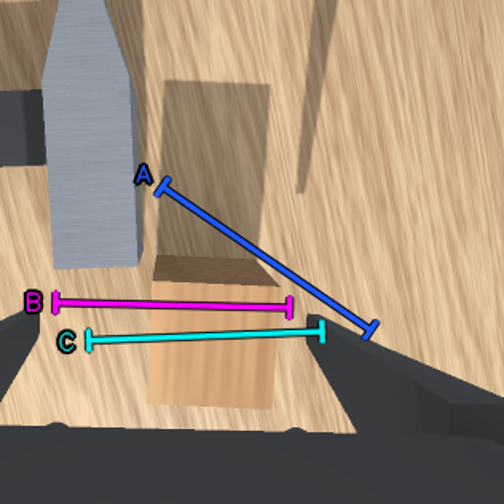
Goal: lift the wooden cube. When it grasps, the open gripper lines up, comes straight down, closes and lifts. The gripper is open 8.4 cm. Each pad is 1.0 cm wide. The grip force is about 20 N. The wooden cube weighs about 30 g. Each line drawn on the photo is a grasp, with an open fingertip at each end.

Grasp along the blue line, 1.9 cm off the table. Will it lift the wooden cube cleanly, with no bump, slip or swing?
No.
